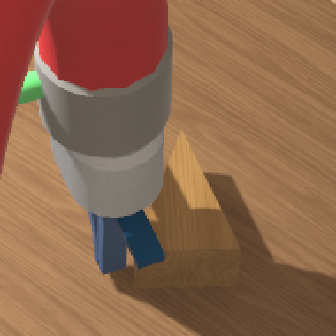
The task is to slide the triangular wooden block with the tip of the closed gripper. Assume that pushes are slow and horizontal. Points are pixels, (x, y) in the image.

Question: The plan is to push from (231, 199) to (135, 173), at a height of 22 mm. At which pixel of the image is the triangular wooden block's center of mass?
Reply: (184, 227)

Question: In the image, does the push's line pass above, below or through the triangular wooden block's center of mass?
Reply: Above it

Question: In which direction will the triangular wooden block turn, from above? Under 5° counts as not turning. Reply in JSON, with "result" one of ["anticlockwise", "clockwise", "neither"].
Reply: {"result": "anticlockwise"}
